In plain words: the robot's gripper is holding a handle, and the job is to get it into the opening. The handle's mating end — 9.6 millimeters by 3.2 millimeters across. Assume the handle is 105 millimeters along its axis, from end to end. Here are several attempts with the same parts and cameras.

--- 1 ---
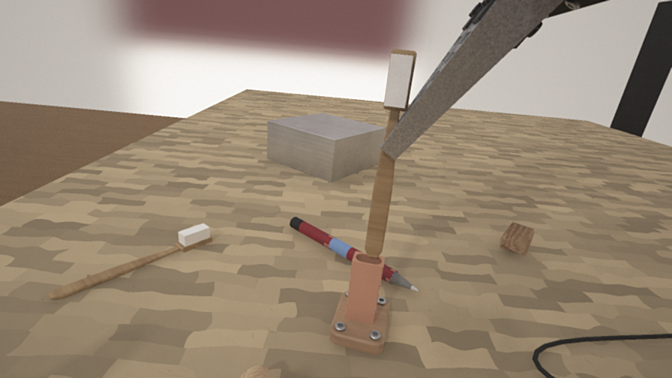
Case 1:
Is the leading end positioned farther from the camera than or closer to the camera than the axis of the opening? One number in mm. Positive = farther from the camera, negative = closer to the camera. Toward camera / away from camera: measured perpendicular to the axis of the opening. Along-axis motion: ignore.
0
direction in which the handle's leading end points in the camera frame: [-0.09, 0.92, 0.38]

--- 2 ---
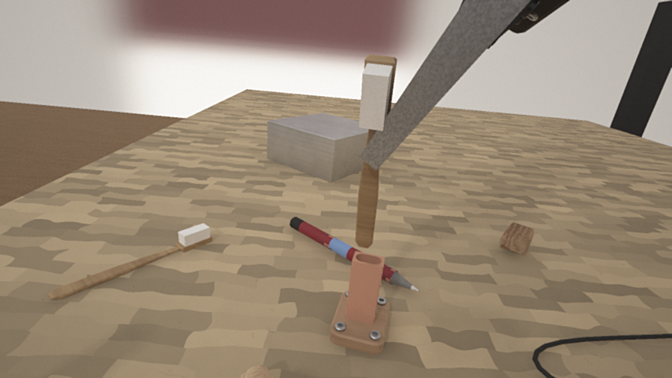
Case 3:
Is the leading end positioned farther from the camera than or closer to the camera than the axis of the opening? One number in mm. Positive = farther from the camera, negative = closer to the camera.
3
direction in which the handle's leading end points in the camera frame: [-0.01, 0.74, 0.67]

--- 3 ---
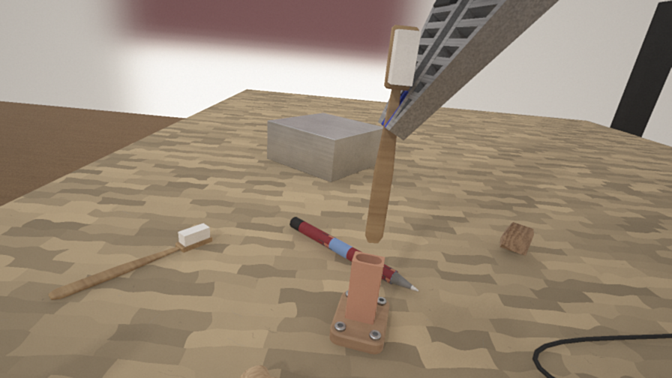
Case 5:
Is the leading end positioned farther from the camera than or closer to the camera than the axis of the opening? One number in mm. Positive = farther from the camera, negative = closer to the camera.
-1
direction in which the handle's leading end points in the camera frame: [-0.09, 0.92, 0.38]

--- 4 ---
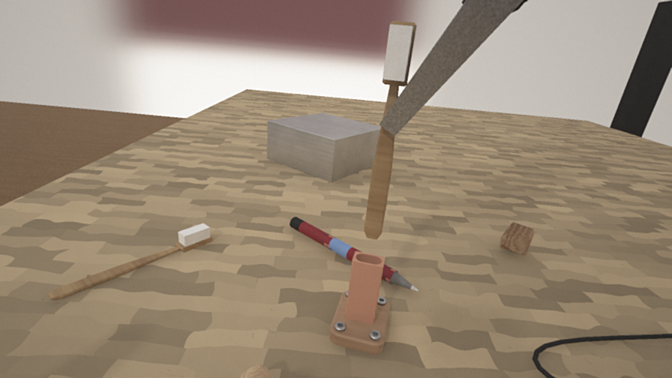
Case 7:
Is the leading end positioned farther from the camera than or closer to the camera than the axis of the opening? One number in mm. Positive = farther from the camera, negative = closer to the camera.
0
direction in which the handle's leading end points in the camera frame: [-0.09, 0.92, 0.38]

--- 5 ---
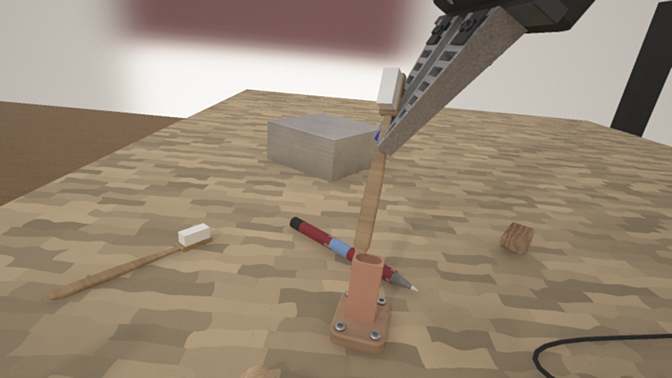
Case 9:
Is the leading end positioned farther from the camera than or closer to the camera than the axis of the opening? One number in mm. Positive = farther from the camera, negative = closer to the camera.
1
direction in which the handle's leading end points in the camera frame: [-0.21, 0.97, -0.11]

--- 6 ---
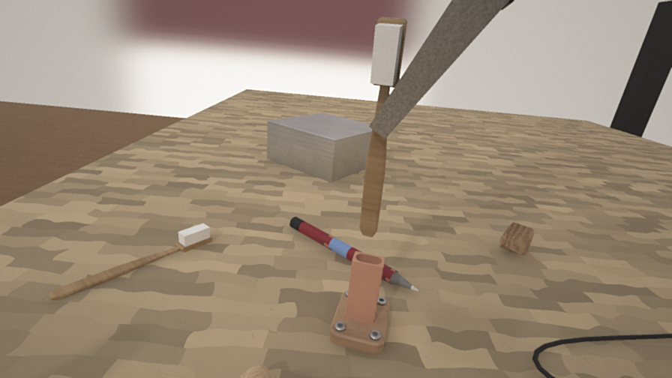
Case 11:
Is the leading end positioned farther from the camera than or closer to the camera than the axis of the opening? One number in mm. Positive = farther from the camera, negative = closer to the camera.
0
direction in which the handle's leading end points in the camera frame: [-0.05, 0.86, 0.50]

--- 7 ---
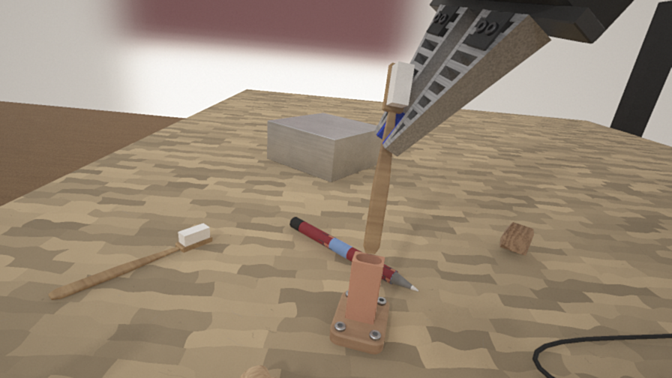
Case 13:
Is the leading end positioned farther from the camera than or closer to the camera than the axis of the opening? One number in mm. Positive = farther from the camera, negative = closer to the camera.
5
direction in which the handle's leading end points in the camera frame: [-0.15, 0.99, 0.06]

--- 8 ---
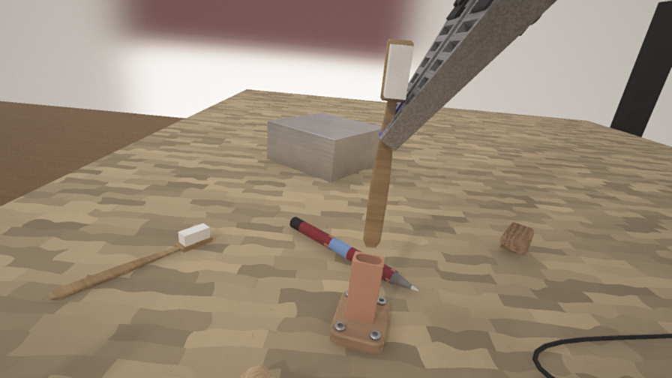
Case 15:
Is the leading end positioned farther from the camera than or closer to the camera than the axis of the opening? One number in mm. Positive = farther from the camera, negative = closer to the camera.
3
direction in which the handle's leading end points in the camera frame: [-0.08, 0.91, 0.41]
